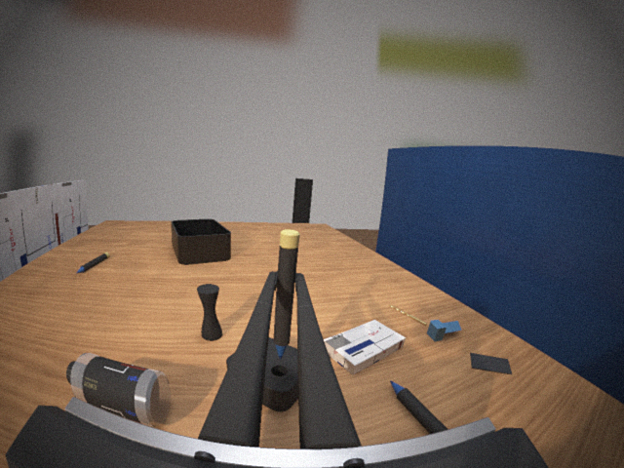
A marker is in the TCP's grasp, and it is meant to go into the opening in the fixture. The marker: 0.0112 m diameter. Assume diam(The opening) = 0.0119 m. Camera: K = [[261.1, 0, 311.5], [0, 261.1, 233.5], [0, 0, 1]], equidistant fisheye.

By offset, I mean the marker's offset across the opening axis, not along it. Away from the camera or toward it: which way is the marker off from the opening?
away
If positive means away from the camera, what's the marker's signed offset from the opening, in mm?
+4.8 mm
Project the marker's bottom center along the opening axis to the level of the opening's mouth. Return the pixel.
[280, 366]
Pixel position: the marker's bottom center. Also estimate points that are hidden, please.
[280, 358]
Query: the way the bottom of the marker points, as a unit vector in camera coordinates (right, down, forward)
[-0.11, 0.97, 0.22]
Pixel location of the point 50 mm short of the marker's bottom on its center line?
[284, 298]
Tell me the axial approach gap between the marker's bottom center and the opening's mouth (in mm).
7.5 mm
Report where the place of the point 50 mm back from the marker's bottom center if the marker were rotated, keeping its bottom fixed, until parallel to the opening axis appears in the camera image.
[283, 298]
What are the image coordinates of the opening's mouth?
[279, 370]
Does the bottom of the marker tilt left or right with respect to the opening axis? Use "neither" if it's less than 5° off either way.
neither
